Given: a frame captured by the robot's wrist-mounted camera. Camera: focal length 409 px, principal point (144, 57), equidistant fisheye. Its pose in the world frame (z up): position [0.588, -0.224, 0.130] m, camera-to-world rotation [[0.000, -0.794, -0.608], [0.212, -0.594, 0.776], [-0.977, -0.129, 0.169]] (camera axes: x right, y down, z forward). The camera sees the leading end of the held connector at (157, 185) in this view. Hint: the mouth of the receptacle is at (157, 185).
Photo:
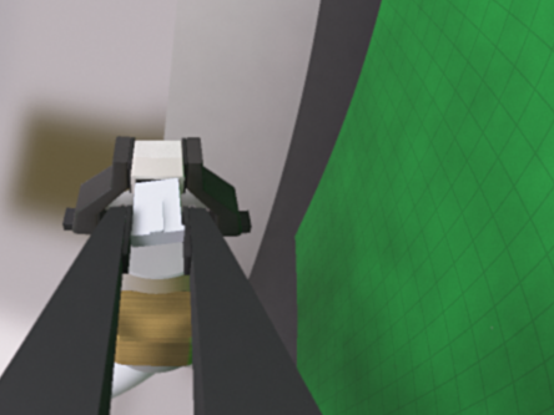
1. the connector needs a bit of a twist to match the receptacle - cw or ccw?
cw
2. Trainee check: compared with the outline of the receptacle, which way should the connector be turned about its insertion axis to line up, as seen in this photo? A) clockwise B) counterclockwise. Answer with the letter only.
A
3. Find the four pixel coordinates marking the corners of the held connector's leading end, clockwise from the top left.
(135, 183), (177, 177), (179, 188), (137, 193)
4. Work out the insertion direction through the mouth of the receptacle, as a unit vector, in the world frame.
[-0.29, 0.94, 0.16]
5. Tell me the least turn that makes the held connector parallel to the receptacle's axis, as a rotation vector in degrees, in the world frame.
[-1, 0, 0]
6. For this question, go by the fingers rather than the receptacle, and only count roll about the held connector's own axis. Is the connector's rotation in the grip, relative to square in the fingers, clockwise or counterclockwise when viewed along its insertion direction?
Counterclockwise
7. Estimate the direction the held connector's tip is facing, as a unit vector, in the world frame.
[-0.29, 0.94, 0.18]
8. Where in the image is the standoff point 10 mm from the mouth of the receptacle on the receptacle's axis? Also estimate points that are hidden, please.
(156, 202)
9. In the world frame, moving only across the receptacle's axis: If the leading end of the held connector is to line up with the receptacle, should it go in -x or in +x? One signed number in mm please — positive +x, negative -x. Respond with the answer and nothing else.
0.0
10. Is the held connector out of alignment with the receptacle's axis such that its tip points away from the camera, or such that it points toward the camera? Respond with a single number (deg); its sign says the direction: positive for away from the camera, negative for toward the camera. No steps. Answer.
0
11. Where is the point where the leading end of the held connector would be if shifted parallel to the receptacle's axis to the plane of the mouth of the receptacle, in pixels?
(157, 185)
